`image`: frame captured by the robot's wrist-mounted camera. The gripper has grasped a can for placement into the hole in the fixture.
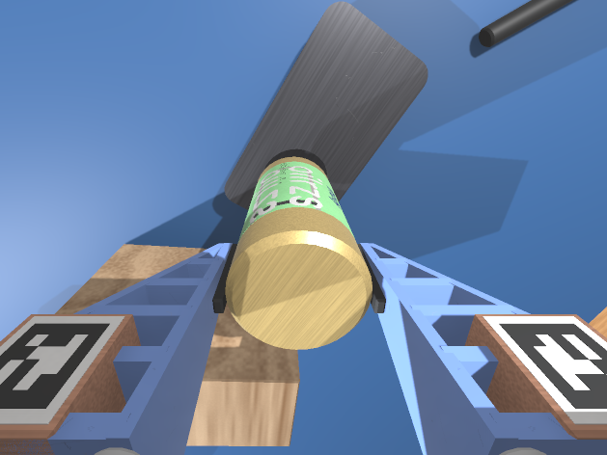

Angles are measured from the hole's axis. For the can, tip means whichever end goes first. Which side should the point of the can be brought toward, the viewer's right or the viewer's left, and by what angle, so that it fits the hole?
The viewer's left, 2°

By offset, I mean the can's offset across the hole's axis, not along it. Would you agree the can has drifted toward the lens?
Yes

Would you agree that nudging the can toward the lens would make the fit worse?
Yes

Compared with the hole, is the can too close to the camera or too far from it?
Too close

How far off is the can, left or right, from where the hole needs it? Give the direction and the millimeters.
2.0 mm left

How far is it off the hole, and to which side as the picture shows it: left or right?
2.0 mm to the left

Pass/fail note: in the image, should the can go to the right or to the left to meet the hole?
To the right
